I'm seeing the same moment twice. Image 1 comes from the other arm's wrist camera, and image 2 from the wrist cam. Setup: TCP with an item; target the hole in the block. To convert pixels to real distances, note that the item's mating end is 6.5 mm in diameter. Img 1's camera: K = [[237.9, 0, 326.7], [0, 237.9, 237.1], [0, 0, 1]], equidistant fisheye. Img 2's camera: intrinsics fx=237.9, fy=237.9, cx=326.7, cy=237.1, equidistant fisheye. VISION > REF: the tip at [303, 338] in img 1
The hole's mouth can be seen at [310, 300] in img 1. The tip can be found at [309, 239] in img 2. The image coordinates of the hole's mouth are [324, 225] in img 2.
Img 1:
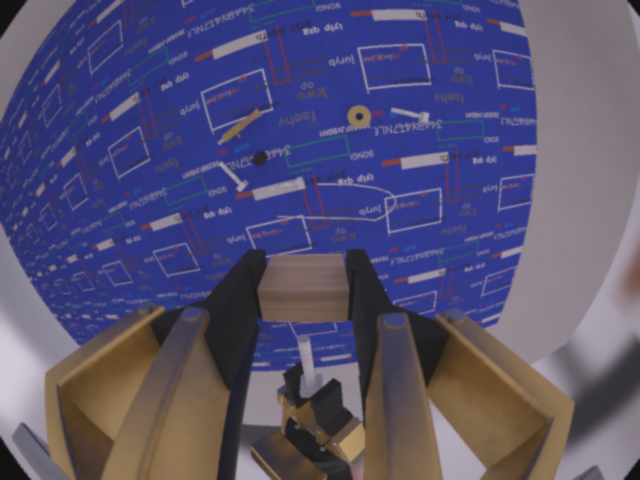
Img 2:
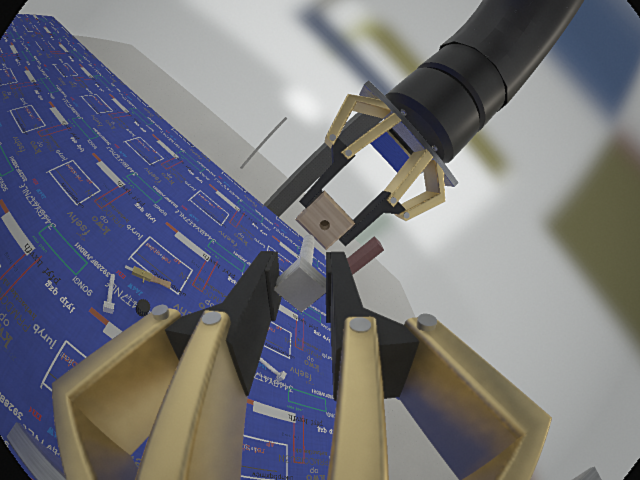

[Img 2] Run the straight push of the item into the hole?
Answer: No. Tilt the item's tail end 3° toward the top of the picture, pivoting on its tip. Move the item 9 mm to the right and 1 mm toward the top of the picture. Then slide it straight in.
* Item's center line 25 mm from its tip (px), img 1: [307, 365]
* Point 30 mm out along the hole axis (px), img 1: [312, 347]
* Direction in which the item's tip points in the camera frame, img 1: [-0.04, -0.91, -0.41]
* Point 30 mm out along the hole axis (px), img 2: [324, 236]
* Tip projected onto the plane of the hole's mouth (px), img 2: [312, 227]
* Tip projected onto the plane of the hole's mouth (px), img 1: [299, 290]
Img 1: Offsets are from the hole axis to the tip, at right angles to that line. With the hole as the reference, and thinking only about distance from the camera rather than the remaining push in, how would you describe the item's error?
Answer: Further from the camera than the target
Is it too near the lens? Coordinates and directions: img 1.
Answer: No
